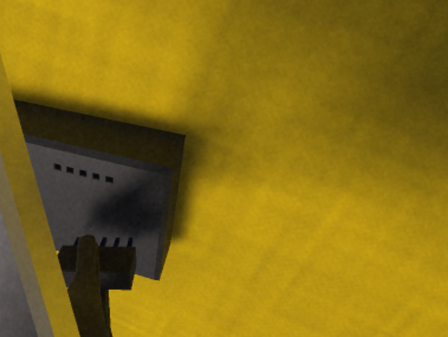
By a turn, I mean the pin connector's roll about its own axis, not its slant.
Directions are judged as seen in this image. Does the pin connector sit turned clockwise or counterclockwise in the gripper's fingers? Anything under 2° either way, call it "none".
Clockwise

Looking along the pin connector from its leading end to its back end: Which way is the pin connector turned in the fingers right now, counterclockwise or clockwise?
Counterclockwise

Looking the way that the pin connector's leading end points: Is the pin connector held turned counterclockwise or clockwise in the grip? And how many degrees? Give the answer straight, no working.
Clockwise, 10°
